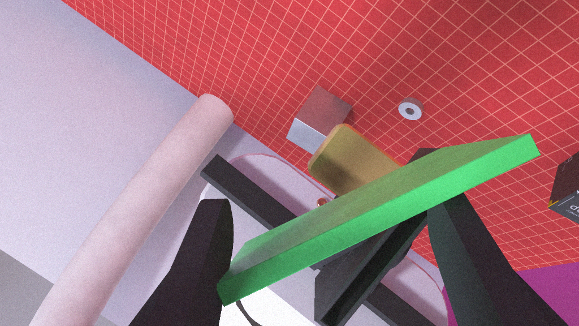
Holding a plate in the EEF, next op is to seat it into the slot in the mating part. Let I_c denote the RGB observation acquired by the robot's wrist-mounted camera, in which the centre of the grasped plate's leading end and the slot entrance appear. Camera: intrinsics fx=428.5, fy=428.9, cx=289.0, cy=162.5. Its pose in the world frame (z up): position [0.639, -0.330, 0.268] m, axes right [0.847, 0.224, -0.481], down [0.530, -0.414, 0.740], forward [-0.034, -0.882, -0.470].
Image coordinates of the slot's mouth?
(393, 244)
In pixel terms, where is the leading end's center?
(346, 201)
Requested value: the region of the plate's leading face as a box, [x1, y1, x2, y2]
[245, 147, 448, 255]
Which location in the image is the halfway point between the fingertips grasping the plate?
(328, 208)
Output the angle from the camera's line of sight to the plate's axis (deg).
8
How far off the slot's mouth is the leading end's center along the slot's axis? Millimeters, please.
4.1 mm
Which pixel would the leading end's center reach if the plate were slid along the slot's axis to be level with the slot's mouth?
(345, 199)
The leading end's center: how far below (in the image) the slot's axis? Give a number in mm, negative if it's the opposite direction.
-12.9
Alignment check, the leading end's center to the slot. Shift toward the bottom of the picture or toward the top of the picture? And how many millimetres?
12.9 mm down
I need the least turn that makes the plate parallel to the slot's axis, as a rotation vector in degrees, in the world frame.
[4, 0, 0]
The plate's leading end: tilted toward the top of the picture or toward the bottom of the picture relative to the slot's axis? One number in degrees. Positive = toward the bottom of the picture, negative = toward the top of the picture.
3
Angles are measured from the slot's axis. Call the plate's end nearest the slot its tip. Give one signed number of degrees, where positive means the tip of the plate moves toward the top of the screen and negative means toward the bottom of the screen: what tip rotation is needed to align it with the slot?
3
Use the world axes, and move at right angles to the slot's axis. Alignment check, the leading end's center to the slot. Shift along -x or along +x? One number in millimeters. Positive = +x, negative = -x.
18.5
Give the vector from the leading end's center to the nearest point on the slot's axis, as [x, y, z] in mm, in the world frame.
[18.5, -1.9, 3.1]
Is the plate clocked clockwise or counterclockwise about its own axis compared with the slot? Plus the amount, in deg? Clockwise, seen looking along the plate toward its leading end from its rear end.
26° clockwise
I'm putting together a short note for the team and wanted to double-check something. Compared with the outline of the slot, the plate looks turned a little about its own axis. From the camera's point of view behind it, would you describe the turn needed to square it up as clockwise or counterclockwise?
Counterclockwise
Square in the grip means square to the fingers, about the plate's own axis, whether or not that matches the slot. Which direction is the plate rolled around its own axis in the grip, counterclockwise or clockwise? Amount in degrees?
23° counterclockwise
